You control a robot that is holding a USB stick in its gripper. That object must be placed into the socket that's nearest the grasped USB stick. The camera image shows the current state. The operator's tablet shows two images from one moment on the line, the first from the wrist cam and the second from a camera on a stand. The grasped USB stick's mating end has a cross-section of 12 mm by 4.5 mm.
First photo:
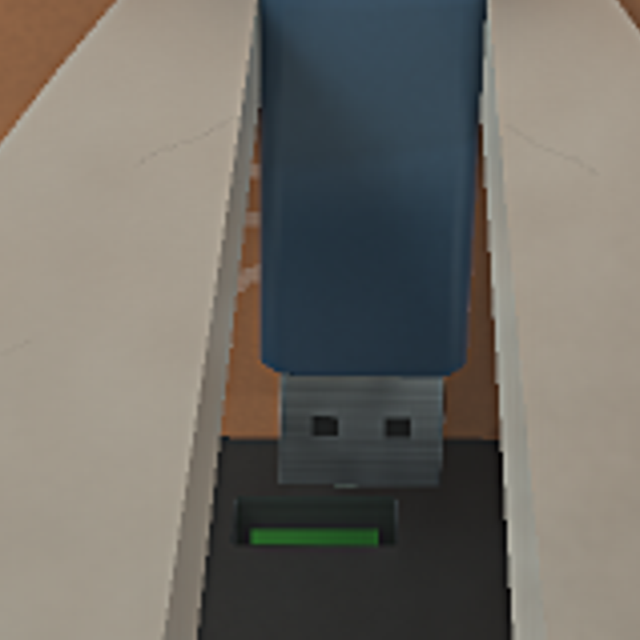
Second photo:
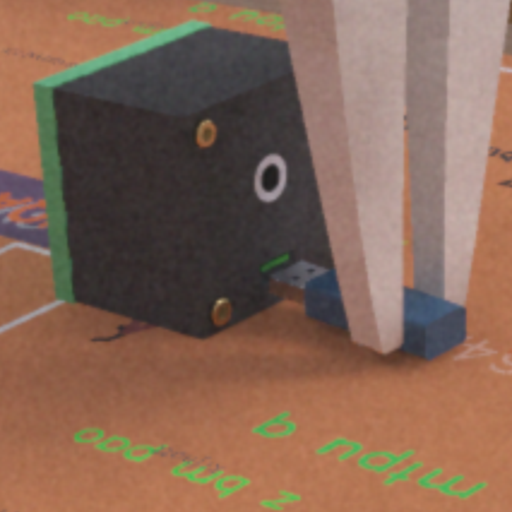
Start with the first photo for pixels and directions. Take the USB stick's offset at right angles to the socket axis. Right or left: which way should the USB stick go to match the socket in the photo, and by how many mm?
Left, 3.4 mm
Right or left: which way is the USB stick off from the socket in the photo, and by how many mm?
Right, 3.4 mm
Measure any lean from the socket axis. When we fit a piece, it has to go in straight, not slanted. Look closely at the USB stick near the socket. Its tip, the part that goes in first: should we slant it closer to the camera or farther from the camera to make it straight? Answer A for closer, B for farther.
B
